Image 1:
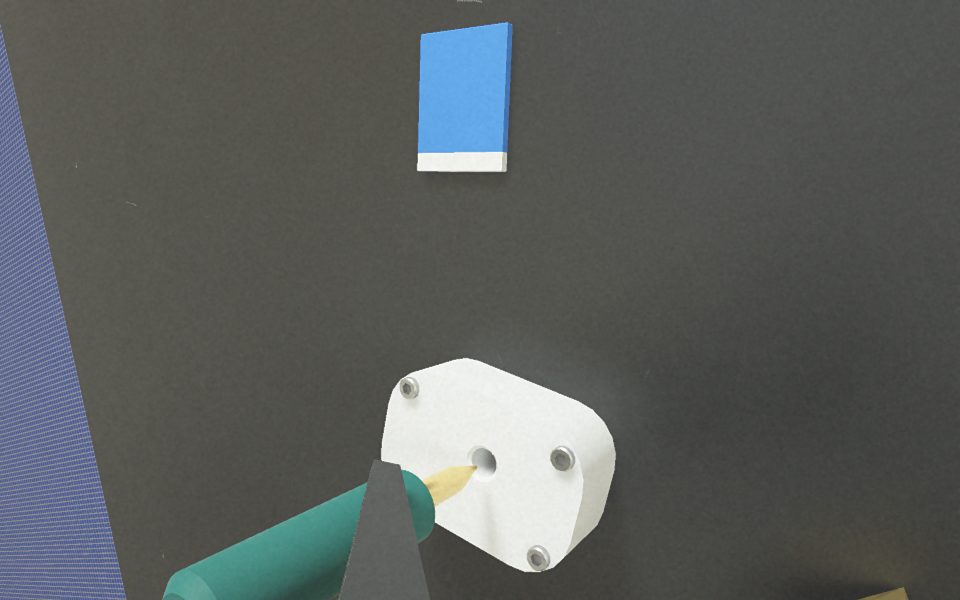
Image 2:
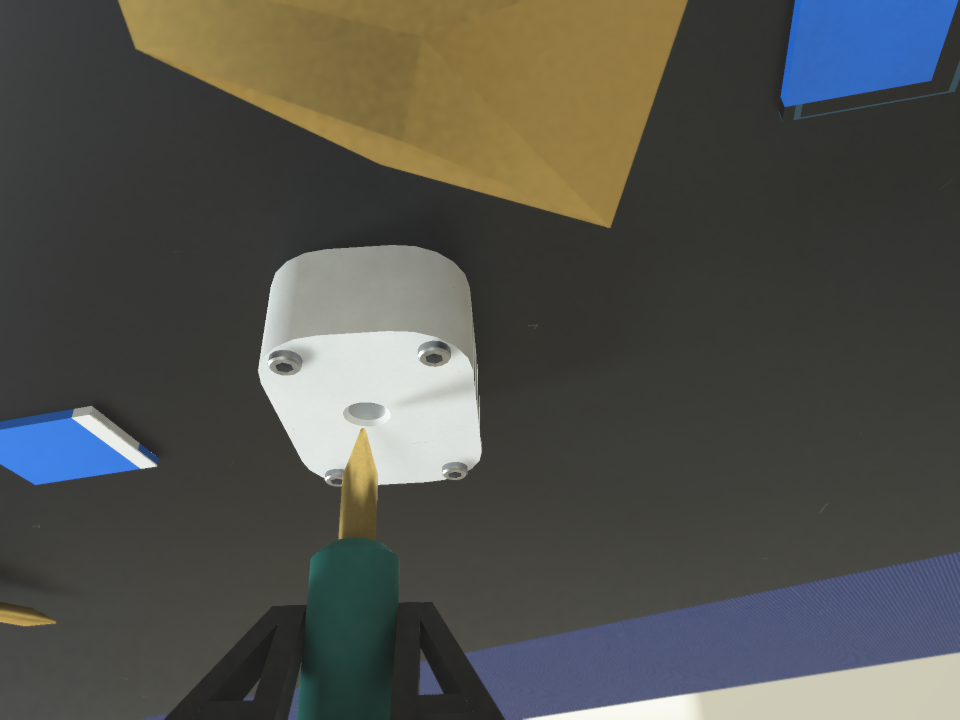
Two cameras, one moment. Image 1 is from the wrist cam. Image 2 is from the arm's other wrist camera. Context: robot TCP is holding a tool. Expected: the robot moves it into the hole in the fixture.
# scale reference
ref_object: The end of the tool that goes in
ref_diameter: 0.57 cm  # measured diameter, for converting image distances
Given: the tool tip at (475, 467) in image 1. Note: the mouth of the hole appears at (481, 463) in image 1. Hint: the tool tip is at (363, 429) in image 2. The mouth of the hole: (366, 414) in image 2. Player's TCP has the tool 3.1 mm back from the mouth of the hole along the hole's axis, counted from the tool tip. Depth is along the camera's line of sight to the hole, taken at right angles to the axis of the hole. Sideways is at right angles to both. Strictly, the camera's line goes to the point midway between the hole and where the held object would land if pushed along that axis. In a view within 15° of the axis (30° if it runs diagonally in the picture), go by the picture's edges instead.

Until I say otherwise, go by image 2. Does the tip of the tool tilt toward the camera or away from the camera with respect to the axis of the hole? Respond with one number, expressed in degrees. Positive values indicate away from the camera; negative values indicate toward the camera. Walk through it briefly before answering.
If it were straight, the tool would be seen about 61° from end-on
It's seen about 61° from end-on
Its tail end leans 61 - 61 = 0°
=> 0
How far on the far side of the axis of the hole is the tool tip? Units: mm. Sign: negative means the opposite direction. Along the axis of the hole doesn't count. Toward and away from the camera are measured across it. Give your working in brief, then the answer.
Image 2: tip at (363, 429), hole at (366, 414)
Image 1: tip at (475, 467), hole at (481, 463)
Let g be the gap along the axis, d the offset away from image 2's camera, and s the offset to the right in image 2
s ≈ -0.5 mm
In image 2 it looks 2.5 mm out along the axis: 0.86 g + 0.51 d = 2.5
In image 1 it looks 0.0 mm across the axis (down is positive): -0.86 d + 0.51 s = 0.0
Solving: g = 3.1 mm, d = -0.3 mm
=> -0.3
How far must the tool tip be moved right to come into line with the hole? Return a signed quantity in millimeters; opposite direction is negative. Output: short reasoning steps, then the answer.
Tip at (363, 429), hole at (366, 414)
Gap along the axis ≈ 3.1 mm
Pushed straight in, it lands at (363, 413)
Its miss has a component of 3.0 px left
Scale that way ≈ 5.96 px/mm
Offset = 3.0 / 5.96 = 0.5 mm
=> 0.5
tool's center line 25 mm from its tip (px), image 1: (397, 510)
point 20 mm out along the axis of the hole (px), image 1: (424, 496)
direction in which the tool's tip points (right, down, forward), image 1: [0.55, -0.09, 0.83]
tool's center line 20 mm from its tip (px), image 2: (356, 544)
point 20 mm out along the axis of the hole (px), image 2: (361, 526)
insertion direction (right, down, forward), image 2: [-0.04, -0.82, 0.57]
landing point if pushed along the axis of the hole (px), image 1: (483, 462)
